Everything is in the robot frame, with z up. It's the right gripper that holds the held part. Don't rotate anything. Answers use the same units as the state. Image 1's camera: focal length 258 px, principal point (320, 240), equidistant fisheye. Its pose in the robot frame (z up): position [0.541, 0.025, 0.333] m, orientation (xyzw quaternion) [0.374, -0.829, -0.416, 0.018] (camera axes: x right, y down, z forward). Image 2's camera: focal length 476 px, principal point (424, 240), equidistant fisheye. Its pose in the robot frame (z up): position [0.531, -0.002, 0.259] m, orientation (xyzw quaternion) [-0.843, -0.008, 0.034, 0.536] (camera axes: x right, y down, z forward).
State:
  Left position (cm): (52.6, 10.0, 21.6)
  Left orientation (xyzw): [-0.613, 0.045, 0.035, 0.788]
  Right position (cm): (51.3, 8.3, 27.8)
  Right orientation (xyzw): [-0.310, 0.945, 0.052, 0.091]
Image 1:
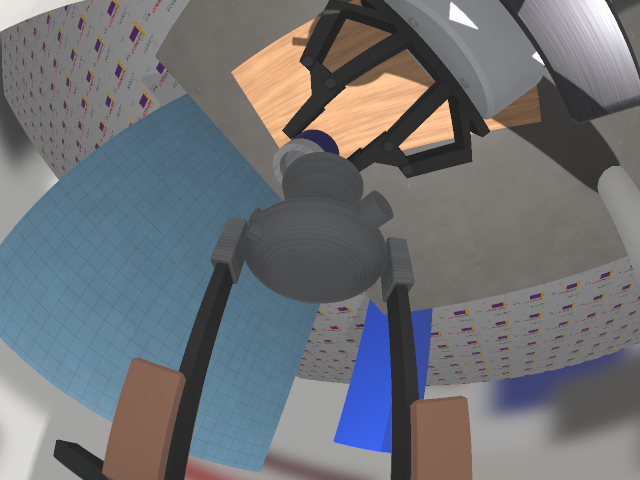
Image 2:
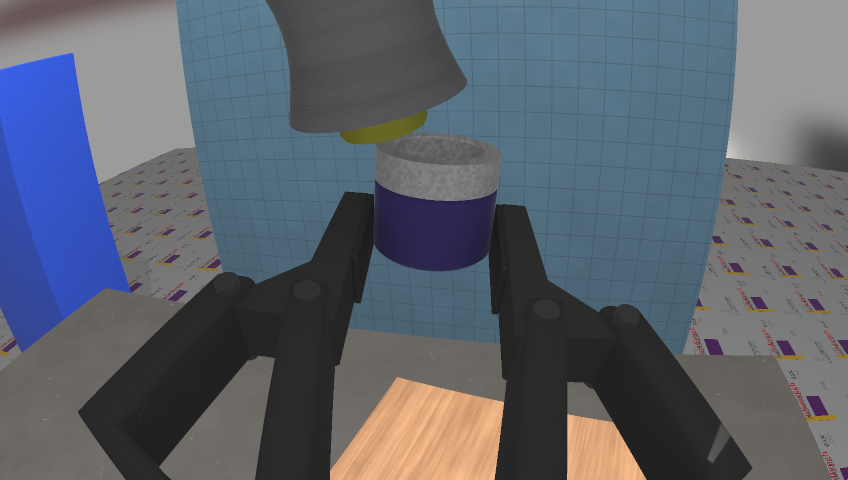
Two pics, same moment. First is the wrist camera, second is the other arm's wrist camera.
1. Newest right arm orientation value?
[-0.310, 0.945, 0.052, 0.091]
